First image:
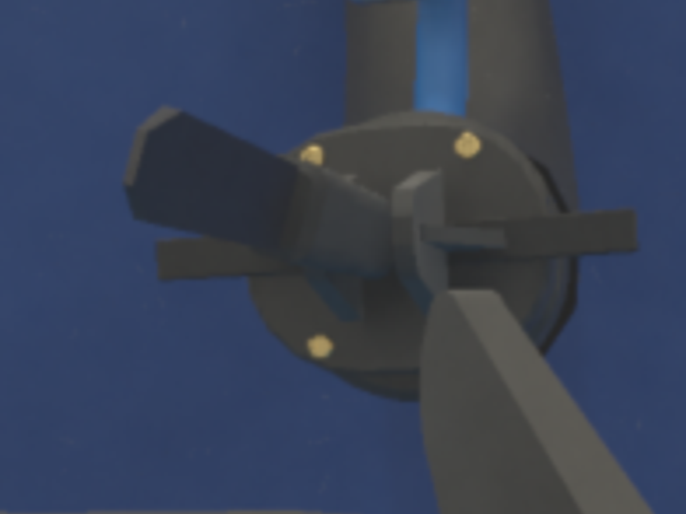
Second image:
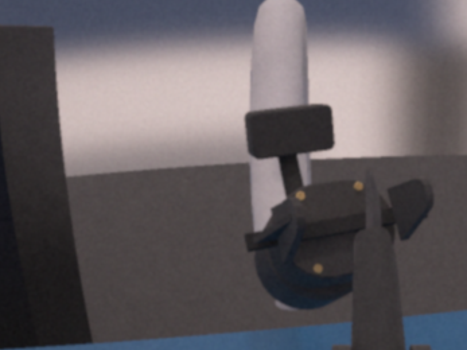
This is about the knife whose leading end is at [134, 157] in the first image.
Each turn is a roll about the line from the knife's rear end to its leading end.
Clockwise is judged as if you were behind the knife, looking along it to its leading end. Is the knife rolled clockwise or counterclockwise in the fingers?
Counterclockwise
